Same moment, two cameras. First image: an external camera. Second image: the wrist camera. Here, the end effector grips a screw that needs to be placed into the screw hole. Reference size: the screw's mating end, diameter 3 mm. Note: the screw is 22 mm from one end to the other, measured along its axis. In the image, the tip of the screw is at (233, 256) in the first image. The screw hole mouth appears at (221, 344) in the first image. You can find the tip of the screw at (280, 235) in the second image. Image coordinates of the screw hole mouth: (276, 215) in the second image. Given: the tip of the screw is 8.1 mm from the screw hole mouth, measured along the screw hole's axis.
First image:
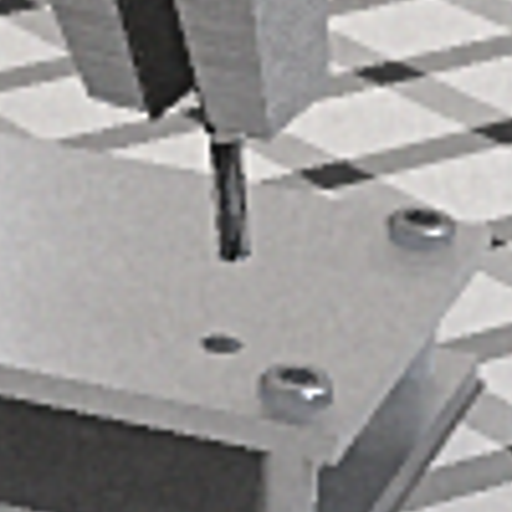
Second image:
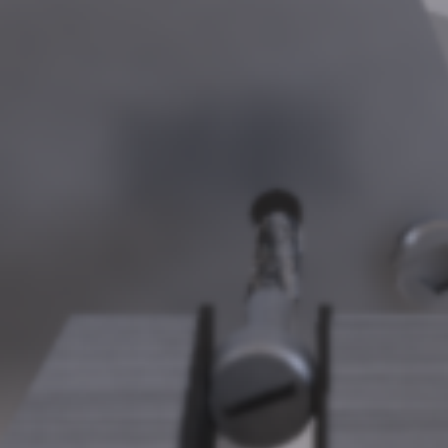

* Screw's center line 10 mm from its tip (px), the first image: (226, 150)
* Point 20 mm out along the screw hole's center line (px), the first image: (236, 135)
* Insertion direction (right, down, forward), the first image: [-0.05, 0.94, 0.35]
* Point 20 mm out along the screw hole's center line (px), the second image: (298, 322)
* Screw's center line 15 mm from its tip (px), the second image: (266, 341)
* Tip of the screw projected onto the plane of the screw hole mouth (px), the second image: (272, 198)
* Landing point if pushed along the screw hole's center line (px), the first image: (227, 339)
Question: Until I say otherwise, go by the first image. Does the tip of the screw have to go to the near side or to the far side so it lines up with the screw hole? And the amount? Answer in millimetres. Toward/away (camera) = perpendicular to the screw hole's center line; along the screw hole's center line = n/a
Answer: 1.1 mm to the near side
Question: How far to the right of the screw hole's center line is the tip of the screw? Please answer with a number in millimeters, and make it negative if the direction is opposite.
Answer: 0.5
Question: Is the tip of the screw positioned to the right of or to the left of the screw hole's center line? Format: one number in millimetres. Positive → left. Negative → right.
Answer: -0.5
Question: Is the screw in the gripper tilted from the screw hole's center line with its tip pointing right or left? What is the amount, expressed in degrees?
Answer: 8° right
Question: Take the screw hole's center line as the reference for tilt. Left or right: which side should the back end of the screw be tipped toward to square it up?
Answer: Right
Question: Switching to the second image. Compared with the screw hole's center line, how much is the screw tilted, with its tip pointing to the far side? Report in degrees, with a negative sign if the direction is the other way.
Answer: -3
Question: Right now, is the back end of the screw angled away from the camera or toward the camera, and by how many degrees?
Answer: Away from the camera, 3 degrees
